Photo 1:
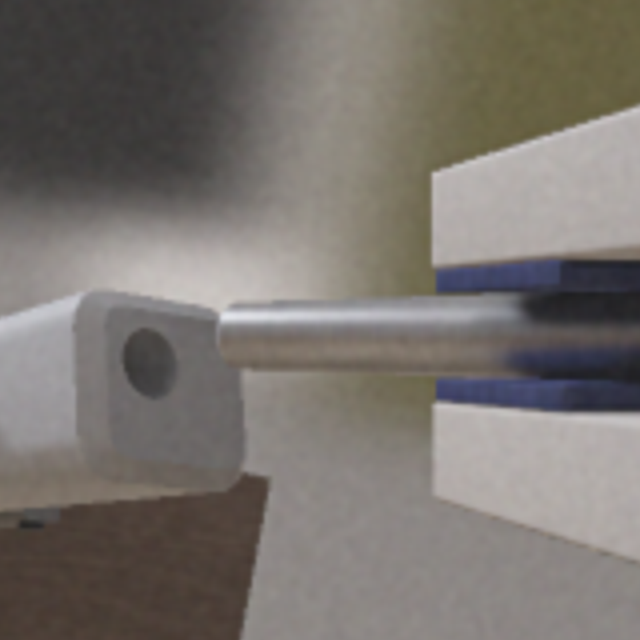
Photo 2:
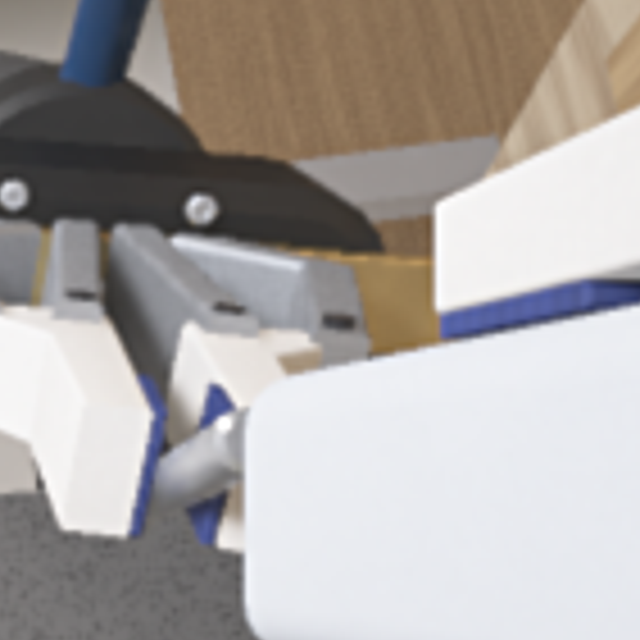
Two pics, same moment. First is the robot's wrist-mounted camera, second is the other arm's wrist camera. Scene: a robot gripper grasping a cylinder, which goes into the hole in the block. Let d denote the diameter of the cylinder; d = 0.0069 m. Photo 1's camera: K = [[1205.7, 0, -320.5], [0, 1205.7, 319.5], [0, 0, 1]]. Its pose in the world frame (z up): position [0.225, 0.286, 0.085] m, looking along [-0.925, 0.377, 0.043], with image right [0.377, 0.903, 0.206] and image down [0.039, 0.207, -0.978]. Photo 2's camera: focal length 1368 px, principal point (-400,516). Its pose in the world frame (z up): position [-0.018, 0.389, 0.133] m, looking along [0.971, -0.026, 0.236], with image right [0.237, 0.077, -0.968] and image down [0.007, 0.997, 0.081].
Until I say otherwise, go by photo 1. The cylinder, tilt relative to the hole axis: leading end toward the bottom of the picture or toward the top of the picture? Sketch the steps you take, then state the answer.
Leading end at (232,336)
30 mm back along its center line: (566,336)
If it were straight, that would be at (539,265)
The difference has a component of 75.8 px toward the bottom of the picture
At about 12.85 px/mm, that's 75.8 / 12.85 = 5.9 mm
Its tail end leans asin(5.9 / 30) = 11° that way, so its leading end points toward the top of the picture
Answer: Up

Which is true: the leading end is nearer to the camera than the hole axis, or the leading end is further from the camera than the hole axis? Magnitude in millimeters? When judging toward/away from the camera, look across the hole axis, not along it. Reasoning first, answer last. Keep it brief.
Photo 1: leading end at (232,336), hole at (150,363)
Photo 2: leading end at (251,439), hole at (329,475)
Let g be the gap along the axis, d the offset away from photo 1's camera, and s the offset downward in photo 1
s ≈ -0.9 mm
In photo 1 it looks 8.2 mm out along the axis: 0.71 g + 0.7 d = 8.2
In photo 2 it looks -4.1 mm across the axis (down is positive): 0.94 d + 0.33 s = -4.1
Solving: g = 15.5 mm, d = -4.0 mm
Answer: Nearer, 4.0 mm

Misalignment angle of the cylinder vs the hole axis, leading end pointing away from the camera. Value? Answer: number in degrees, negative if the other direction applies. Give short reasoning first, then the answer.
If it were straight, the cylinder would be seen about 49° from end-on
It's seen about 53° from end-on
Its tail end leans 53 - 49 = 4° further from the camera, so its leading end points nearer to the camera
Answer: -4
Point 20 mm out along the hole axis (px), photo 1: (300,330)
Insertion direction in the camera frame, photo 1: [-0.39, 0.20, 0.90]
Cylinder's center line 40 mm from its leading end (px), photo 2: (162,490)
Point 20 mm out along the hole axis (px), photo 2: (228,481)
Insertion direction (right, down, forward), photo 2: [0.00, 0.00, -1.00]
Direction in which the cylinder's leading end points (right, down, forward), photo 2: [-0.17, -0.11, -0.98]
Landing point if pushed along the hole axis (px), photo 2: (332,429)
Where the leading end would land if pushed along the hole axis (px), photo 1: (122,361)
